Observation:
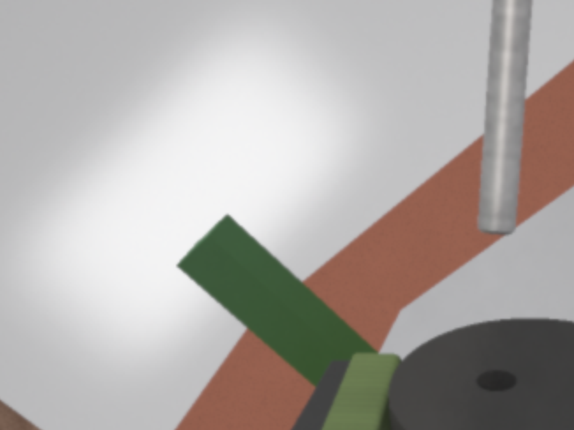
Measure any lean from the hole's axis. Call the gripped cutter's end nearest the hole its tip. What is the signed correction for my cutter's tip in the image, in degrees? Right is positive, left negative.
4°

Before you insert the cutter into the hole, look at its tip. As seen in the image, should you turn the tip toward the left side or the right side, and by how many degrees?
The right side, 4 degrees

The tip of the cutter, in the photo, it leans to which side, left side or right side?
left

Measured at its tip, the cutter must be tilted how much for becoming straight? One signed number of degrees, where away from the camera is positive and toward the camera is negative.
+16°

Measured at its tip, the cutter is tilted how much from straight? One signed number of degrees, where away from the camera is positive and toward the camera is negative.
-16°

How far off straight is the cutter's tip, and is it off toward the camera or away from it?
16°, toward the camera

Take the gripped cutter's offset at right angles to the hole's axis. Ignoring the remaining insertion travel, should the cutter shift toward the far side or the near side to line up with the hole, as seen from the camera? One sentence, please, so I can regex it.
It should shift toward the far side.
